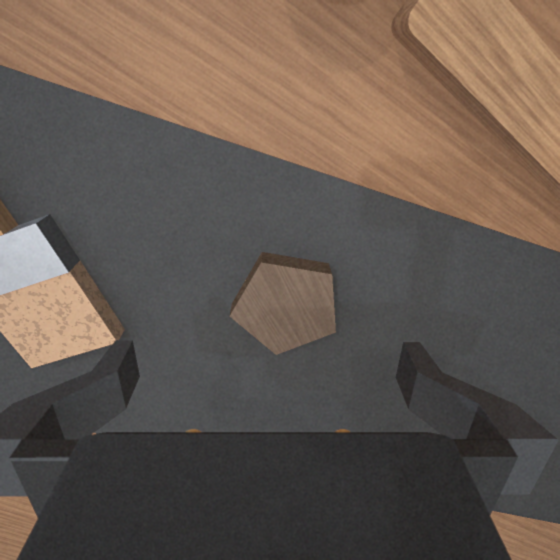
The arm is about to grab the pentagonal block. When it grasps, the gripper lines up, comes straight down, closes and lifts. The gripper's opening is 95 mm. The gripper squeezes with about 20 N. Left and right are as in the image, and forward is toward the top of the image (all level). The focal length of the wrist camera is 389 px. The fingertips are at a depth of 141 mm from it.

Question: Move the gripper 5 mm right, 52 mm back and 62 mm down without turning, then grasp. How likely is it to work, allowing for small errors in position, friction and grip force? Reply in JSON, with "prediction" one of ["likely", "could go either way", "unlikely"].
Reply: {"prediction": "unlikely"}

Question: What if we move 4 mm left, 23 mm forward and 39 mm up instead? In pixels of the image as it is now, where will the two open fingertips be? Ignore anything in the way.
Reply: (54, 389) and (440, 390)
